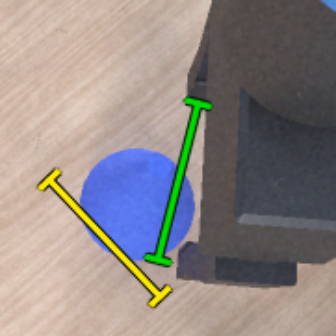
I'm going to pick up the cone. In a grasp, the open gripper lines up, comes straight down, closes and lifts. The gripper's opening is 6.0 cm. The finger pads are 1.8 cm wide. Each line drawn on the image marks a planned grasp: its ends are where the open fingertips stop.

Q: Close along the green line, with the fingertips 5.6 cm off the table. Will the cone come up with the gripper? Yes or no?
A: Yes
